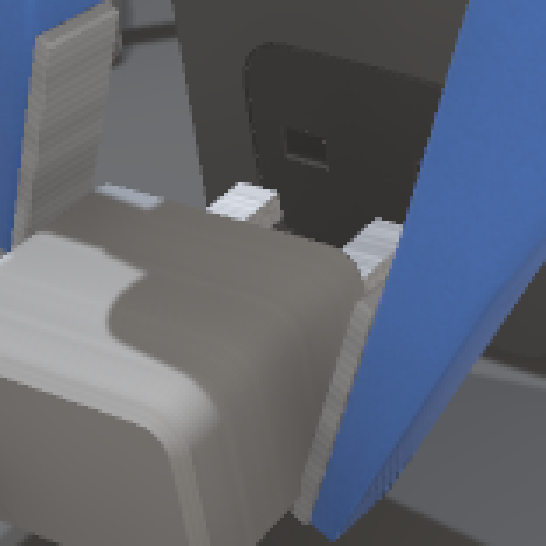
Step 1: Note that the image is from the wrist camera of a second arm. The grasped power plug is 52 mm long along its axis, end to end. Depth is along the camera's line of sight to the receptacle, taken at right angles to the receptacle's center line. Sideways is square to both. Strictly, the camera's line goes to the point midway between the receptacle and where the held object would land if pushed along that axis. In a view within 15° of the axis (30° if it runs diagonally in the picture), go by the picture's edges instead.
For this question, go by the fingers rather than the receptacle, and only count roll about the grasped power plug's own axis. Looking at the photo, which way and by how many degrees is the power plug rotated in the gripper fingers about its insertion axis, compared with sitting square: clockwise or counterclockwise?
counterclockwise, 24°
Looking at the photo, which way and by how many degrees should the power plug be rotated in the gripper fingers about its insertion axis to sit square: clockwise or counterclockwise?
clockwise, 24°
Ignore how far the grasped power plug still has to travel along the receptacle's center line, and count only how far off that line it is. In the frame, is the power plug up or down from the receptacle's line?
It's down from the line in the frame.
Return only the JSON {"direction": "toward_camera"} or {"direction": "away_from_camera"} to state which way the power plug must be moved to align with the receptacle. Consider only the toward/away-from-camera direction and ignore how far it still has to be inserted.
{"direction": "away_from_camera"}
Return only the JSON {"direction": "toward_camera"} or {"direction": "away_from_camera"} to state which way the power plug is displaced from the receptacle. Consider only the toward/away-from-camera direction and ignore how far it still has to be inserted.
{"direction": "toward_camera"}
